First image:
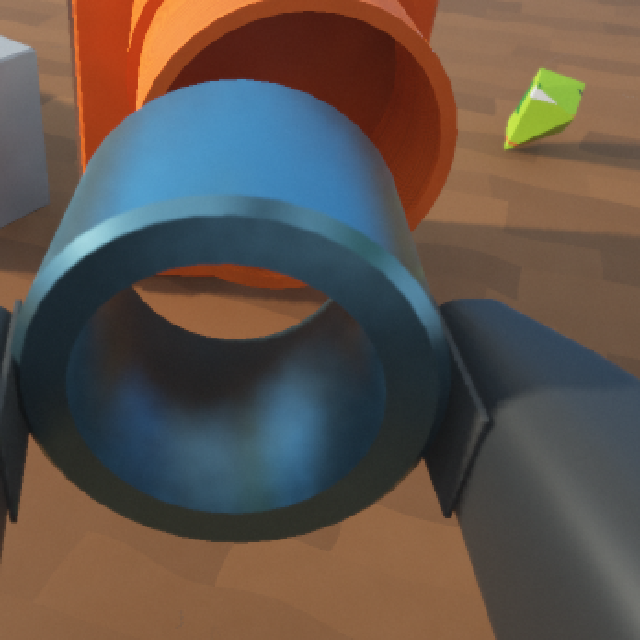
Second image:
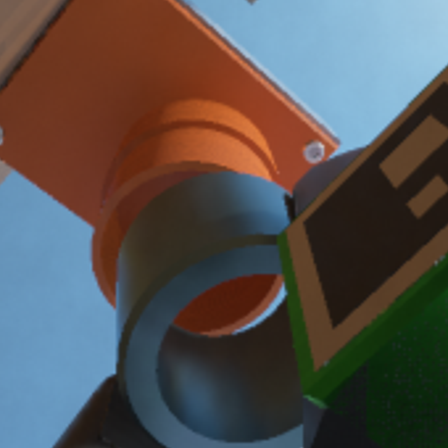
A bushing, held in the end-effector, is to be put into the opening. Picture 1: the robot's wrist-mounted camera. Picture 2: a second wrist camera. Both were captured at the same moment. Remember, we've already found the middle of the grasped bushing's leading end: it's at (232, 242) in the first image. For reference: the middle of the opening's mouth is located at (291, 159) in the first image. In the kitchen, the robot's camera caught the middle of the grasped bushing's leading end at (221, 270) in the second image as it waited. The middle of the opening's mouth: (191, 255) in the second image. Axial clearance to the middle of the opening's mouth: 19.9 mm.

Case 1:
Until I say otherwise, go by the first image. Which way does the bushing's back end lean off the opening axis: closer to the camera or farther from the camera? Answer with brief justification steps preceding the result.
Leading end at (232, 242)
20 mm back along its center line: (225, 345)
If it were straight, that would be at (245, 360)
The difference has a component of 17.0 px closer to the camera
At about 8.14 px/mm, that's 17.0 / 8.14 = 2.1 mm
Its back end leans asin(2.1 / 20) = 6° that way, so its leading end points farther from the camera
Answer: Closer
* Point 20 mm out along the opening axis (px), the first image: (313, 242)
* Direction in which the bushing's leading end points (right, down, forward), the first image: [0.12, -0.55, 0.82]
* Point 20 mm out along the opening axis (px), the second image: (189, 305)
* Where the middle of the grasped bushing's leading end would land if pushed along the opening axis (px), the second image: (219, 225)
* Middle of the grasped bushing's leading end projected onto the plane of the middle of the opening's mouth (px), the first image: (223, 160)
